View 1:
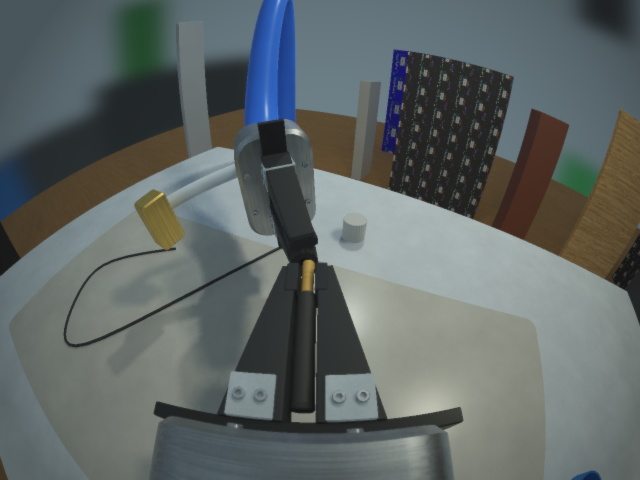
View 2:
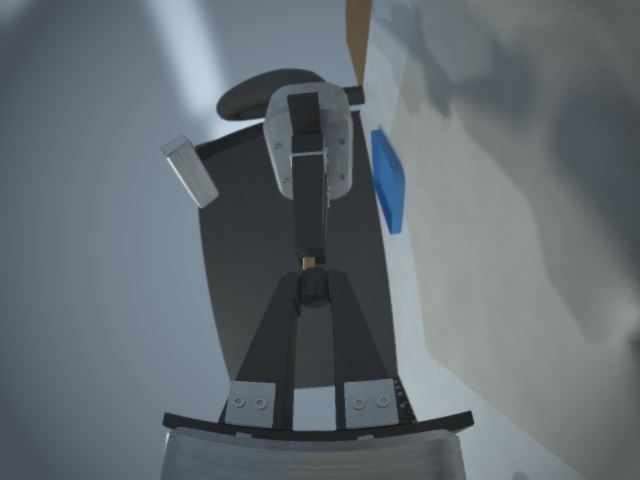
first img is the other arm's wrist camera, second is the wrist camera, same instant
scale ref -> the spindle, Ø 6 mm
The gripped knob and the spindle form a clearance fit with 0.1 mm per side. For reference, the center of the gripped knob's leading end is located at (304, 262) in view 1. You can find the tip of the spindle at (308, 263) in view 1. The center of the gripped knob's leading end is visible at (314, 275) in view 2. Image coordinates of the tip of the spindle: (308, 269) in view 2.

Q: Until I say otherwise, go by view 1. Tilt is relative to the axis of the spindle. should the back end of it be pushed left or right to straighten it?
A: right
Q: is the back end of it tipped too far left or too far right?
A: left
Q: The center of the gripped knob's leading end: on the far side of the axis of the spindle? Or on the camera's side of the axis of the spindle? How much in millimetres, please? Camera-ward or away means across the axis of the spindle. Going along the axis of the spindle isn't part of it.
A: 4 mm to the far side
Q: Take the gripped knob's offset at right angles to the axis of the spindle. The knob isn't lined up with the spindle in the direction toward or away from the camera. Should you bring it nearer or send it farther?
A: Nearer
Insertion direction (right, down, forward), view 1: [0.01, 0.67, -0.74]
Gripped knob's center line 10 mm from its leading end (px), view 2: (314, 291)
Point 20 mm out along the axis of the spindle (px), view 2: (308, 305)
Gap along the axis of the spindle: 4 mm
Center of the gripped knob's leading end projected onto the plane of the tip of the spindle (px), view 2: (314, 267)
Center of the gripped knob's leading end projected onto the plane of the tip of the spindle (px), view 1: (304, 268)
